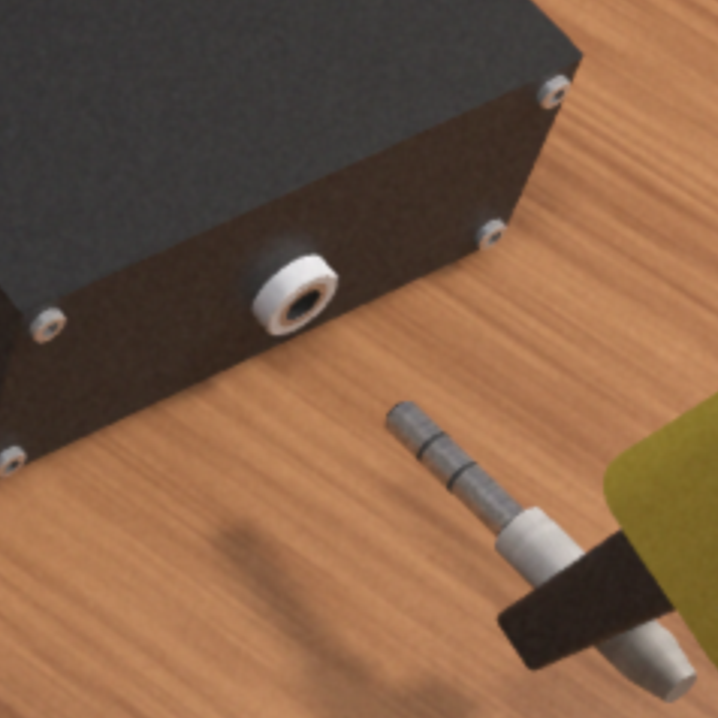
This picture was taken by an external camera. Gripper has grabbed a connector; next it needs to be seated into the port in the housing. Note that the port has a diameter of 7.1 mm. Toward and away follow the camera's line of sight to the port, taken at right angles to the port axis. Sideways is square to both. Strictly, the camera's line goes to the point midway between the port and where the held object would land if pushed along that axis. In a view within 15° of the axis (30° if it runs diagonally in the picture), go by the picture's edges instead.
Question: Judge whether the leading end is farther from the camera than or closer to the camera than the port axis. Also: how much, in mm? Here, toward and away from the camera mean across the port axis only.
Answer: 6 mm closer
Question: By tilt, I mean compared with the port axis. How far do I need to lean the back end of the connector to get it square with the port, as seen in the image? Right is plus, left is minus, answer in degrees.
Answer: -4°
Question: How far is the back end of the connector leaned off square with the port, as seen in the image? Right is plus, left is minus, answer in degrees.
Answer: 4°
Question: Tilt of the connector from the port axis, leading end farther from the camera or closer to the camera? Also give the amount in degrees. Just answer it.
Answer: 3° farther
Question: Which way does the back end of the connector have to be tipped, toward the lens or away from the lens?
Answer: Away from the lens
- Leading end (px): (395, 411)
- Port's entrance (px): (303, 305)
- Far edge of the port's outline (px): (308, 311)
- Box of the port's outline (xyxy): [285, 289, 320, 320]
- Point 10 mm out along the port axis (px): (338, 345)
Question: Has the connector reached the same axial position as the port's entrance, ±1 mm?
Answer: No
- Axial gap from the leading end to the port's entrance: 28 mm
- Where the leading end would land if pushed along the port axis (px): (293, 294)
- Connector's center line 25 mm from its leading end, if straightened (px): (490, 520)
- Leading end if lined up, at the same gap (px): (404, 421)
